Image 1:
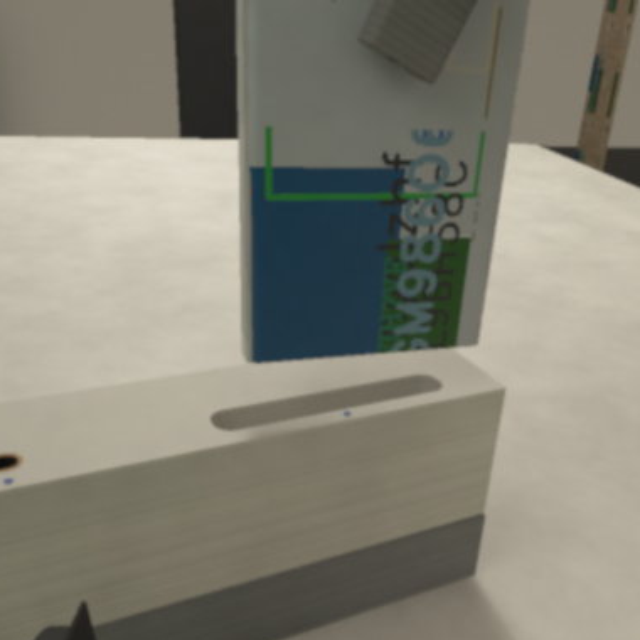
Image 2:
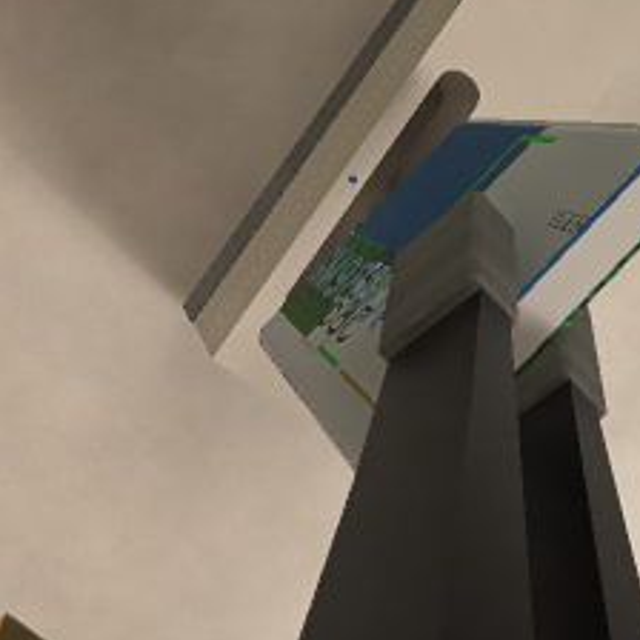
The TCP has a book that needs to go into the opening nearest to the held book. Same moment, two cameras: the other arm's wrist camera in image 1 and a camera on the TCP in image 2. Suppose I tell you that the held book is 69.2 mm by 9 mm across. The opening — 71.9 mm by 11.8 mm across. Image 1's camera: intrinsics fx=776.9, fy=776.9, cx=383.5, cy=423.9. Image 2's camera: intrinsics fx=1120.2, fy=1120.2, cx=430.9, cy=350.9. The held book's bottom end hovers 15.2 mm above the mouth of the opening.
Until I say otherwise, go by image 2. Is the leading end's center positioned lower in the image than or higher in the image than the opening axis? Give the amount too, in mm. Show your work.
Leading end at [373, 239], opening at [381, 201]
Gap along the axis ≈ 15.2 mm
Pushed straight in, it lands at [358, 232]
Its miss has a component of 30.8 px toward the bottom of the picture
Scale that way ≈ 4.24 px/mm
Offset = 30.8 / 4.24 = 7.3 mm
Answer: 7.3 mm lower

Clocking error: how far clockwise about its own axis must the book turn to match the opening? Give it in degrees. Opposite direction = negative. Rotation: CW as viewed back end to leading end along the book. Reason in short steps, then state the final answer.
Across its leading end, its midline runs from [266, 350] to [479, 130]
Matched to the opening, that would run from [286, 365] to [461, 113]
So it's rolled about 9° clockwise
Answer: -9

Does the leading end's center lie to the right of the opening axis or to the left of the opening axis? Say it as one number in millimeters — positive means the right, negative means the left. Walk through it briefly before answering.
Leading end at [373, 239], opening at [381, 201]
Gap along the axis ≈ 15.2 mm
Pushed straight in, it lands at [358, 232]
Its miss has a component of 23.9 px to the left
Scale that way ≈ 4.11 px/mm
Offset = 23.9 / 4.11 = 5.8 mm
Answer: -5.8
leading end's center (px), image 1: [366, 347]
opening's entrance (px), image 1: [333, 400]
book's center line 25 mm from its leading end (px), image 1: [372, 262]
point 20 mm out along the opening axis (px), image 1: [336, 336]
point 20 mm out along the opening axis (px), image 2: [404, 208]
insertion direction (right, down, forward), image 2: [-0.29, -0.20, 0.94]
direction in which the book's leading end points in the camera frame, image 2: [-0.29, -0.20, 0.94]
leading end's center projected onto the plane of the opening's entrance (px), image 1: [362, 395]
